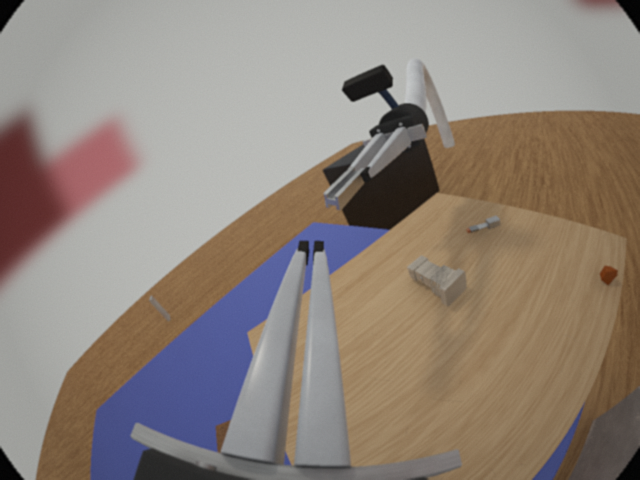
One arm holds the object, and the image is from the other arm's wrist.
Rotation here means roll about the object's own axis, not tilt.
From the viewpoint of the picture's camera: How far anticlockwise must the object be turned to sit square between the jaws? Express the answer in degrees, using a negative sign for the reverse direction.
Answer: 22
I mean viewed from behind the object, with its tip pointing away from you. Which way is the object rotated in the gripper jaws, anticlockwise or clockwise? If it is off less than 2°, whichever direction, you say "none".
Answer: Anticlockwise
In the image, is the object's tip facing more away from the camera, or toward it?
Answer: Toward
